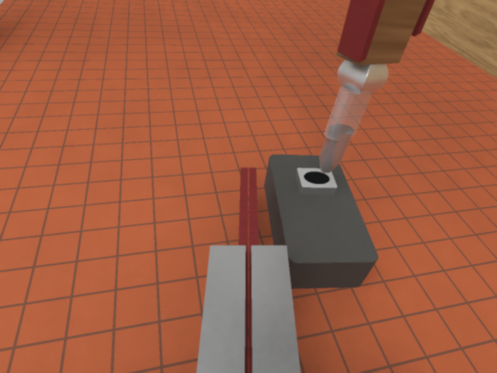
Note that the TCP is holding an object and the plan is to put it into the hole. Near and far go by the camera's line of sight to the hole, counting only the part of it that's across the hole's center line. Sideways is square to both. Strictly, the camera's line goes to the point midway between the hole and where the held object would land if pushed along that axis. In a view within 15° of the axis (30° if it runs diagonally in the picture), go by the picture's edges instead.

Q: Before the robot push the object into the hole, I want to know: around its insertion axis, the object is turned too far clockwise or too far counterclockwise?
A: Too far counterclockwise
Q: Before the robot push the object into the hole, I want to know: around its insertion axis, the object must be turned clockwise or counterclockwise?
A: Clockwise
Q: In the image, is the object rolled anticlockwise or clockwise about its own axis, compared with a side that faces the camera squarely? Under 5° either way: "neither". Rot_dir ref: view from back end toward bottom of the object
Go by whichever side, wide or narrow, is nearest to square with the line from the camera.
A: Clockwise
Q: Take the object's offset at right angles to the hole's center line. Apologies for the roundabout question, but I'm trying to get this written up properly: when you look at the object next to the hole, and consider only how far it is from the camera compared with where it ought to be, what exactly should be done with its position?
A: Move it farther from the camera
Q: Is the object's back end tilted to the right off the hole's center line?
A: Yes
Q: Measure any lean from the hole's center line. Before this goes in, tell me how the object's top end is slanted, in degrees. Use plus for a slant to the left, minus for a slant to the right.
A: -2°
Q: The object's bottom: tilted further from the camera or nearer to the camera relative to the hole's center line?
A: Nearer
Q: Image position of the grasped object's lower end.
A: (325, 170)
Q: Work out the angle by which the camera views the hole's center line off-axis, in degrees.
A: 50
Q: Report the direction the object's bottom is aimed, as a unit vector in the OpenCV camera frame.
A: [-0.18, 0.80, 0.58]
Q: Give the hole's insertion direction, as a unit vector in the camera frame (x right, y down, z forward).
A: [-0.10, 0.71, 0.69]
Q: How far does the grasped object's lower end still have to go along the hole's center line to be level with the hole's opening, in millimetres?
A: 11 mm
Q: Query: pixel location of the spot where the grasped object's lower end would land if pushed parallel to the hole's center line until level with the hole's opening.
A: (320, 185)
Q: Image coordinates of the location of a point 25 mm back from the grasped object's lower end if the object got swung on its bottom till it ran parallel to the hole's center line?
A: (340, 129)
